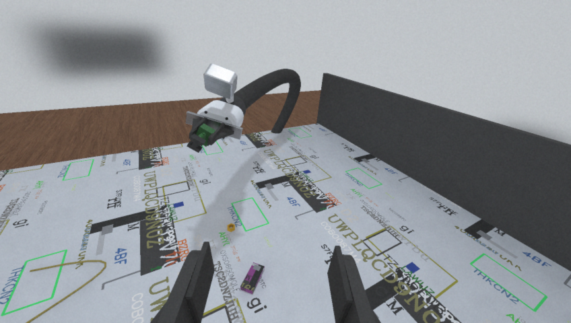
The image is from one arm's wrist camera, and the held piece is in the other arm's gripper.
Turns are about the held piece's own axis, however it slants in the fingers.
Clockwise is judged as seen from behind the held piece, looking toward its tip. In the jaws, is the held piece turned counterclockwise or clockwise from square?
Counterclockwise
